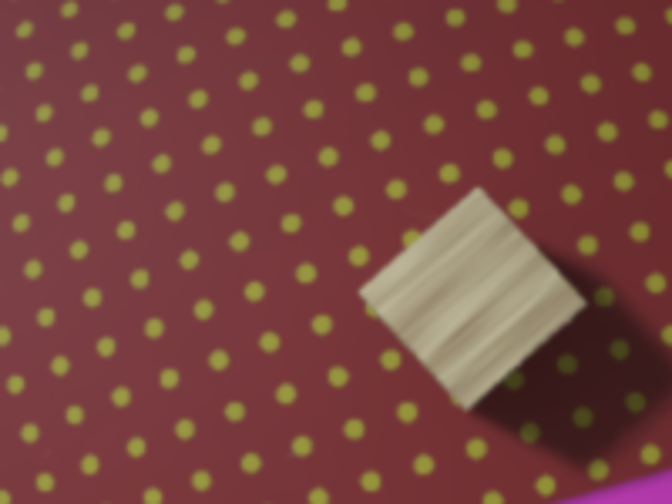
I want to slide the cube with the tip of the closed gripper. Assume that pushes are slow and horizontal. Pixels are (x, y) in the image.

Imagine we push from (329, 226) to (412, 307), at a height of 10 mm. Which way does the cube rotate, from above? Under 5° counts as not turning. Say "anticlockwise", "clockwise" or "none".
anticlockwise
